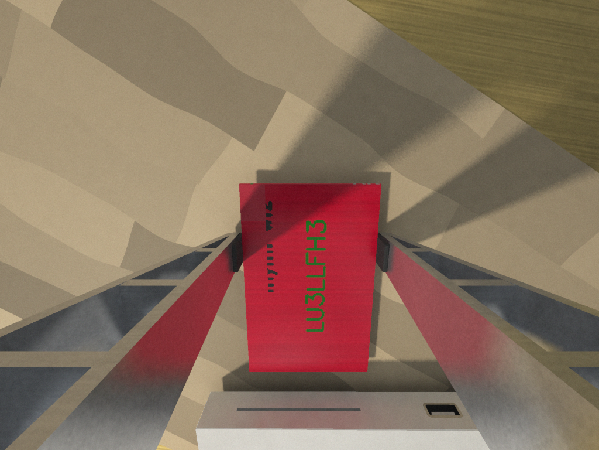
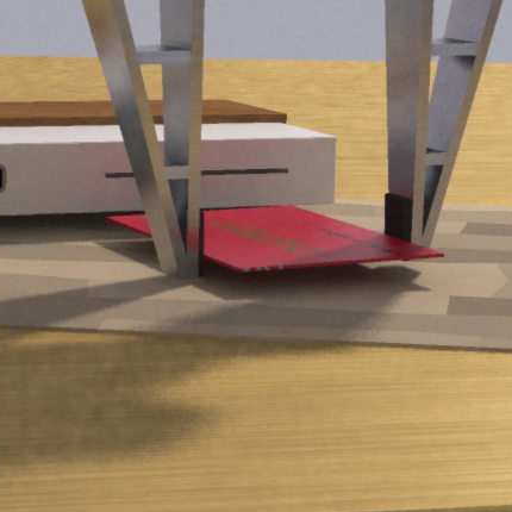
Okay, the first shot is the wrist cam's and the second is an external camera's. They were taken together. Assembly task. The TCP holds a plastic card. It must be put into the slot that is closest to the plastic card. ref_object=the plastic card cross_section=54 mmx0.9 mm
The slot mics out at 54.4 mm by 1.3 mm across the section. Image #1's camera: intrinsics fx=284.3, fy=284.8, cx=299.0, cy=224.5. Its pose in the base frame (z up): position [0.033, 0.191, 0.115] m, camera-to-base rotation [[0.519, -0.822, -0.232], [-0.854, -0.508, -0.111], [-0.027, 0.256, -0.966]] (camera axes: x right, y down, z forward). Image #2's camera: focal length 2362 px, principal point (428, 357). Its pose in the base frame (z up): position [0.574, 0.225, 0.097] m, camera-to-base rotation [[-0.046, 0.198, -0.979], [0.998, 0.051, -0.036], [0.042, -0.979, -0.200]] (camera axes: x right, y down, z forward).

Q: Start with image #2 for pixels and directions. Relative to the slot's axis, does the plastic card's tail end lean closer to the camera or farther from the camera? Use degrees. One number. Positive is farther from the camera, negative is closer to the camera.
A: -1
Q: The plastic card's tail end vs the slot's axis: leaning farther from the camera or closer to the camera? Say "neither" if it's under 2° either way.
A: neither
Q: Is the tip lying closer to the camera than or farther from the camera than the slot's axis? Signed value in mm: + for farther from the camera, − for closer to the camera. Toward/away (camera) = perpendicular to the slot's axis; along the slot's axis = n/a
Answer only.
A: -1.7
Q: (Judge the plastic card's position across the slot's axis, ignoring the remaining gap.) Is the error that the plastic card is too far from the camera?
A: No
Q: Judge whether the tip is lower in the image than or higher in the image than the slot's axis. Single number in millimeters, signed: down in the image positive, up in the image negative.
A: 10.0
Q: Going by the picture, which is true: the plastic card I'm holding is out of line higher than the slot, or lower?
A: lower
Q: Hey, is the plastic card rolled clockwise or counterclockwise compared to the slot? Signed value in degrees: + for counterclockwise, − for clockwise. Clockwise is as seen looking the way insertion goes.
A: 2
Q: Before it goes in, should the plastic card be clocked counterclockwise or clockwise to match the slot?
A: clockwise
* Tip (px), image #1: (308, 371)
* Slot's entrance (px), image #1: (298, 409)
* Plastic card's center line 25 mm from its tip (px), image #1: (308, 324)
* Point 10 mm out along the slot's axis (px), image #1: (297, 390)
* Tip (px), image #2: (200, 212)
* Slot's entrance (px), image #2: (198, 173)
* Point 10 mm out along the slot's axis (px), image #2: (214, 177)
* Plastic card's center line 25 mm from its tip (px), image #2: (238, 225)
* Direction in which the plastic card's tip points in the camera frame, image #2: [-0.48, -0.19, 0.86]
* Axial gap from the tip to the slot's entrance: 11.7 mm
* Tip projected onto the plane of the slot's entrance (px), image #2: (182, 206)
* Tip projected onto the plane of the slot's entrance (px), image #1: (308, 392)
